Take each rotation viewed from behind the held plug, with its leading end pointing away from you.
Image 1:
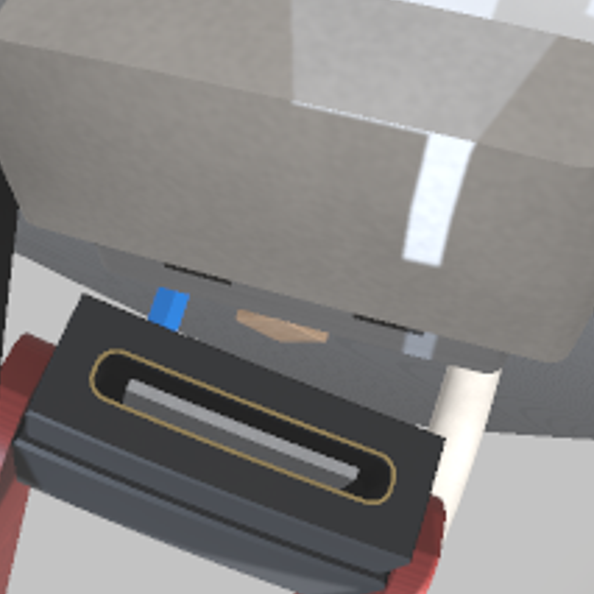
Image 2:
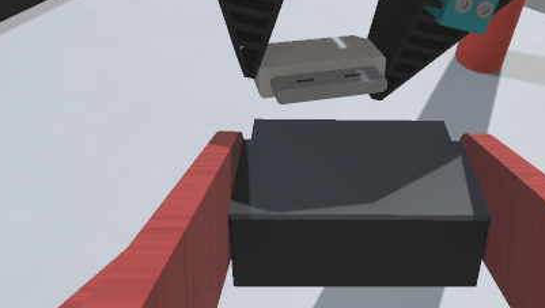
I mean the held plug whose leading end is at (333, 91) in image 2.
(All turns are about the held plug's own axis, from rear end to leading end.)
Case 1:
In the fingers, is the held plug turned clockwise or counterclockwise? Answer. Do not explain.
clockwise

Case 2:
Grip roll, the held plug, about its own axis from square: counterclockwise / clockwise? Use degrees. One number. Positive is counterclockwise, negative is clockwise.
-18

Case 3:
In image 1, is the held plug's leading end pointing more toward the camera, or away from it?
away

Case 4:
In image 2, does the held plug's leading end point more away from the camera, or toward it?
toward
